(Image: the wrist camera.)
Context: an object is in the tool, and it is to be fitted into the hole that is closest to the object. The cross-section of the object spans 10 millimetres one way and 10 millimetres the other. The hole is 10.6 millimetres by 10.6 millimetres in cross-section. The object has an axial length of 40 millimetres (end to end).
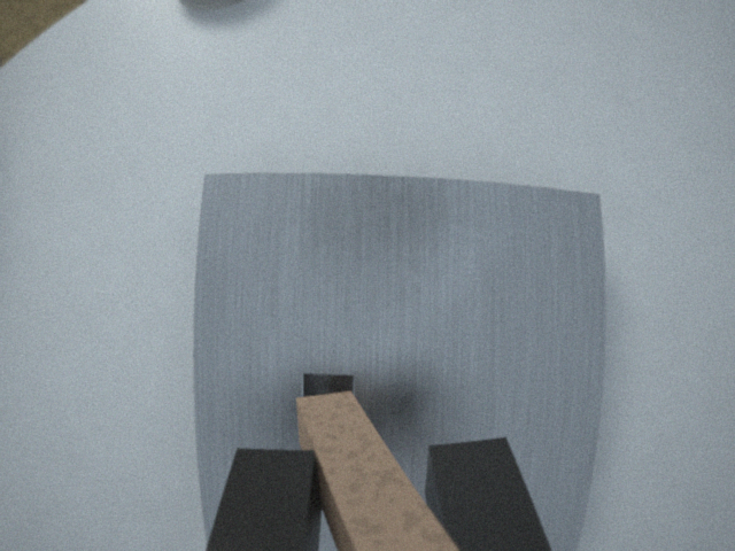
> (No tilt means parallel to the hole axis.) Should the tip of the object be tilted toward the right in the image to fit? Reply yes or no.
yes

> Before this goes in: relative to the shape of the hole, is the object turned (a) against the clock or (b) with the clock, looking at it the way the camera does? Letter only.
a

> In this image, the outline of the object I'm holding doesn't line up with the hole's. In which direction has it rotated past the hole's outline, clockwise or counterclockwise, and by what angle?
Counterclockwise, 3.6°.

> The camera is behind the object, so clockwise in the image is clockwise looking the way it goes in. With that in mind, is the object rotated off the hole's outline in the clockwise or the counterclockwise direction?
It's rotated off in the counterclockwise direction.

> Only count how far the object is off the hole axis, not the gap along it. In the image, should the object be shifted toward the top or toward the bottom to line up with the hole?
Toward the top

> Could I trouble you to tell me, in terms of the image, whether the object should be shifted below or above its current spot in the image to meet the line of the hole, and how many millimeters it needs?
Above, 0.8 mm

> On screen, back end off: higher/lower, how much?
Lower, 16.6°

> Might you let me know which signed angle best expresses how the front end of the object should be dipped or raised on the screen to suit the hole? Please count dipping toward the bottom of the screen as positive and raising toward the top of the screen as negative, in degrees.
+16.6°
